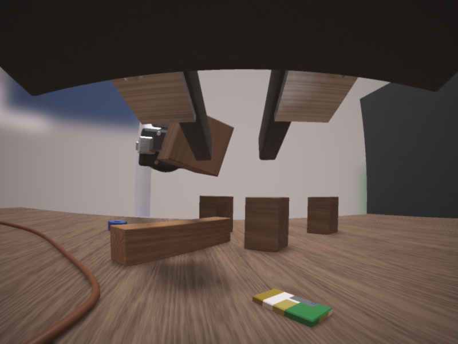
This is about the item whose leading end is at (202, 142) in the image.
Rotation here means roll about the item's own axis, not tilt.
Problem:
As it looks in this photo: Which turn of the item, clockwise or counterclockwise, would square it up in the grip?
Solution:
counterclockwise
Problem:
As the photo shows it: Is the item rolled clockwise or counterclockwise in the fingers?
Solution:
clockwise
